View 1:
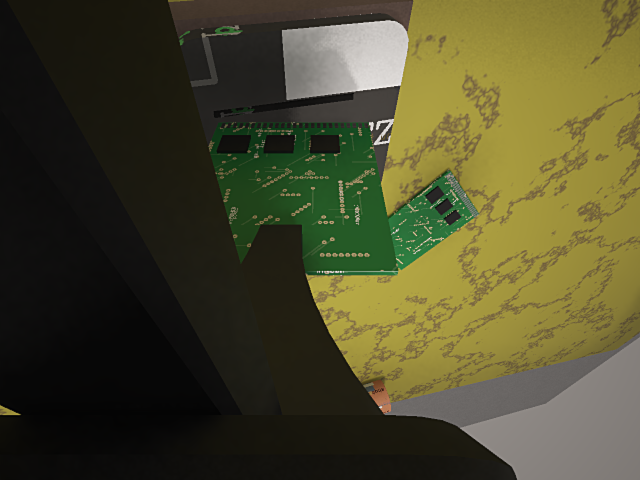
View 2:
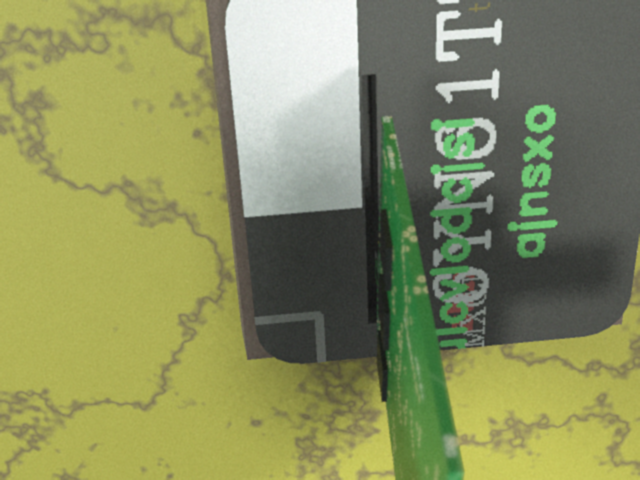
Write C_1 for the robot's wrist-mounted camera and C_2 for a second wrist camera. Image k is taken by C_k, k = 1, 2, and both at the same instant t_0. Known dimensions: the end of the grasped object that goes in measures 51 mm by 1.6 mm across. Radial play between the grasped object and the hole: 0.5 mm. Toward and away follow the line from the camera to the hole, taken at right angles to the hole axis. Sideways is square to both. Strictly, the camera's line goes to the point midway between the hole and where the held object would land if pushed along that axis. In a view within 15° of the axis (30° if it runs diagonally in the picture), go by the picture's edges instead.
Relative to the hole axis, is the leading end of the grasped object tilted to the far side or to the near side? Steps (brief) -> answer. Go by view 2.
Leading end at (383, 238)
30 mm back along its center line: (403, 370)
If it were straight, that would be at (417, 328)
The difference has a component of 39.4 px to the far side
At about 5.62 px/mm, that's 39.4 / 5.62 = 7.0 mm
Its tail end leans asin(7.0 / 30) = 13° that way, so its leading end points to the near side
=> Near side
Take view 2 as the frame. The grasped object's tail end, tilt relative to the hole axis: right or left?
Left
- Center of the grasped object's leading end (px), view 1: (293, 124)
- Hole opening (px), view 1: (286, 105)
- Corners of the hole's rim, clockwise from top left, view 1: (212, 111), (353, 92), (353, 99), (214, 118)
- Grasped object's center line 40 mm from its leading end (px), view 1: (285, 200)
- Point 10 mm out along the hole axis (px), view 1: (292, 119)
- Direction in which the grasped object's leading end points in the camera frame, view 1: [0.00, -0.73, 0.68]
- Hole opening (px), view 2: (371, 208)
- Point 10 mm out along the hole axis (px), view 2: (380, 230)
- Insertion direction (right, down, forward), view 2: [-0.09, -0.43, 0.90]
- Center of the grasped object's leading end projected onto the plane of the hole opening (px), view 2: (371, 208)
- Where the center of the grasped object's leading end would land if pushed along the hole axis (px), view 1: (285, 105)
